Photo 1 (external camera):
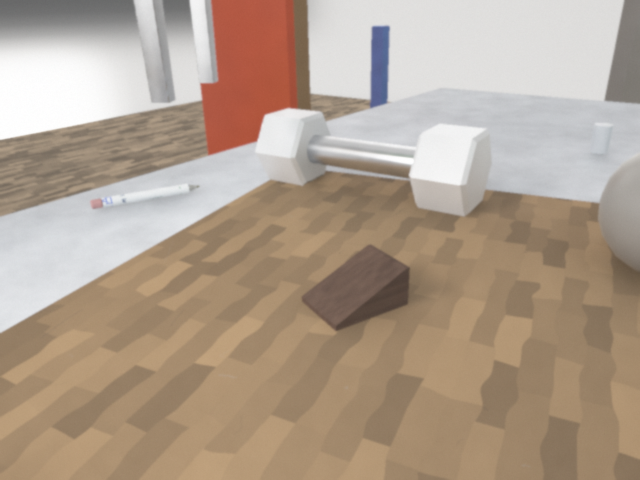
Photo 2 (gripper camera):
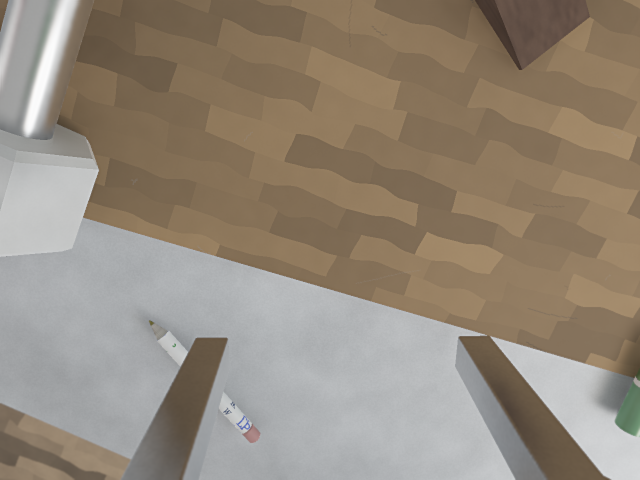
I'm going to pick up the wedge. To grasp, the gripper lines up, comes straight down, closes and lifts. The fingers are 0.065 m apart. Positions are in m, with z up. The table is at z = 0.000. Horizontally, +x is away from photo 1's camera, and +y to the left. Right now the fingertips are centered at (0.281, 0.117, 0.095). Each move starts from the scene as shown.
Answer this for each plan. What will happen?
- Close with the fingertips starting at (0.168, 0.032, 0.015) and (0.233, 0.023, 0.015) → It slips out of the fingers as they lift.
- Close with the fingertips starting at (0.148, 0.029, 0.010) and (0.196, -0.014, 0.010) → A finger catches its edge, and pushes it aside.
